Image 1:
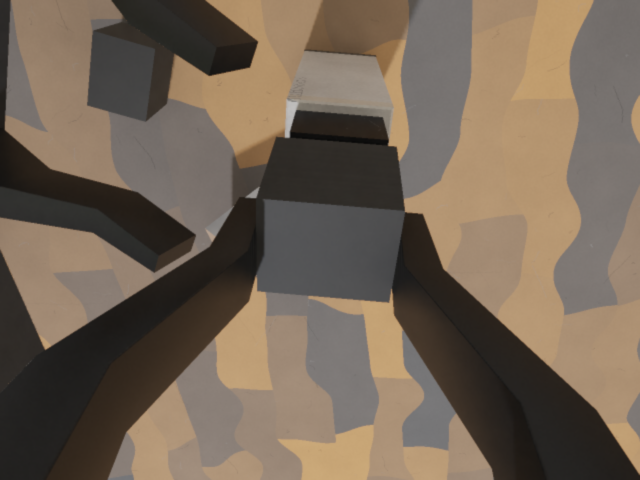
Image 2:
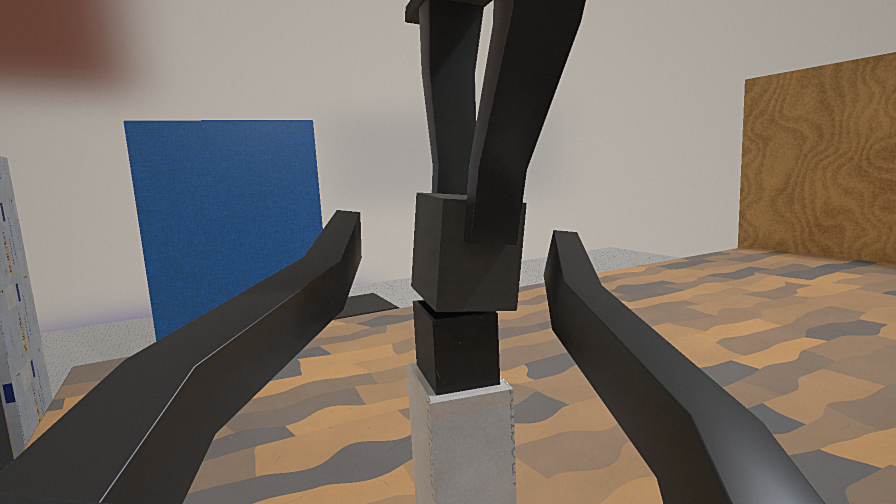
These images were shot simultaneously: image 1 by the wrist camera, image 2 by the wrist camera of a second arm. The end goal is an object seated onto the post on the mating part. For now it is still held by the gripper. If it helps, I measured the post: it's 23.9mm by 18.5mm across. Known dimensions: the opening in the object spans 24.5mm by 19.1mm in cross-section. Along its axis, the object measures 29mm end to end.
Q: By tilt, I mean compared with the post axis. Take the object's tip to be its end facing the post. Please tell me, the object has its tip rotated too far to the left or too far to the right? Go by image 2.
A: Too far to the left.
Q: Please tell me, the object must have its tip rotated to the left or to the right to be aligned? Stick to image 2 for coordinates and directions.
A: To the right.
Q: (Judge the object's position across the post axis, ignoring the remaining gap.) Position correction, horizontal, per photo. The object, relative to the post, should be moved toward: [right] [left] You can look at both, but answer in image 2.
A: Left
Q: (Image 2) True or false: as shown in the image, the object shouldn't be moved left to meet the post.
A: False
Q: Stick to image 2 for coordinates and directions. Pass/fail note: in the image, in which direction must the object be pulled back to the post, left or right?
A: Left
